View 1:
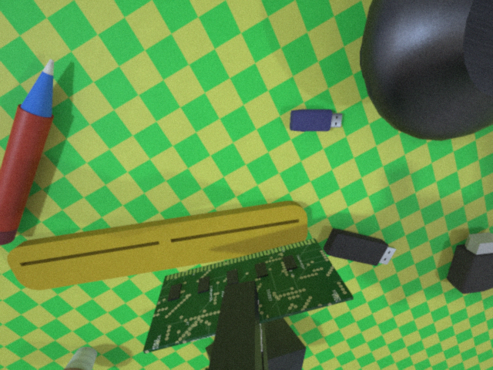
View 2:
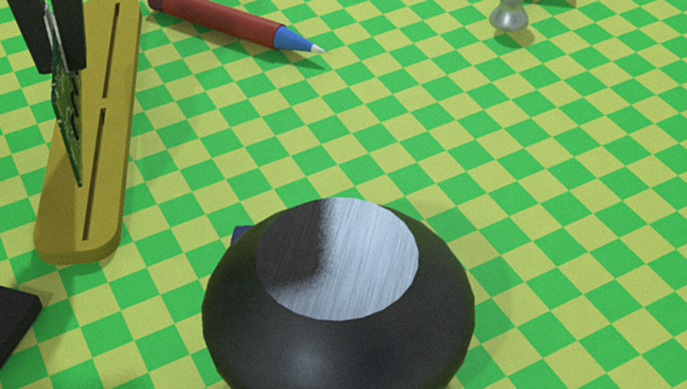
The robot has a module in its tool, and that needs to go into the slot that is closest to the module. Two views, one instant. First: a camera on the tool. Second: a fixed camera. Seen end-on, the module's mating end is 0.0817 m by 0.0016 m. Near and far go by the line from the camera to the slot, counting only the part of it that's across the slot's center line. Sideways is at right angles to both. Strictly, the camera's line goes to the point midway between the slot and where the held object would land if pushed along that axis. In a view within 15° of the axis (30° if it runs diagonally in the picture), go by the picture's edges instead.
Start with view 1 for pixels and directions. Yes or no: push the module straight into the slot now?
No. Twist the module 6° clockwise, as seen from its back end. Then push it straight in.
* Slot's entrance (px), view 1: (236, 230)
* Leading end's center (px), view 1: (240, 257)
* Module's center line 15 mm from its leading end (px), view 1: (243, 277)
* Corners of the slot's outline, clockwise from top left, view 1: (172, 239), (297, 219), (297, 222), (172, 242)
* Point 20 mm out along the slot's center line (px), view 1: (238, 249)
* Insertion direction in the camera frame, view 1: [-0.11, -0.35, 0.93]
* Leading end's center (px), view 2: (80, 119)
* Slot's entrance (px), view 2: (94, 168)
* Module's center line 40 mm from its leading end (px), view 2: (55, 35)
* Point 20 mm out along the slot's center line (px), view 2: (84, 132)
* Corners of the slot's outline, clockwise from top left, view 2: (100, 109), (105, 109), (88, 238), (82, 238)
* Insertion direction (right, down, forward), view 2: [0.01, 0.71, 0.70]
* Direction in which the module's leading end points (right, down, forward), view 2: [0.02, 0.72, 0.69]
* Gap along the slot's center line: 27.5 mm
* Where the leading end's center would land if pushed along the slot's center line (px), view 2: (94, 169)
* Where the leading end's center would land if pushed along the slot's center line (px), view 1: (236, 230)
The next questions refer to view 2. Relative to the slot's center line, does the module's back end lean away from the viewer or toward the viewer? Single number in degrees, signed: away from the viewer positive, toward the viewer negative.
1
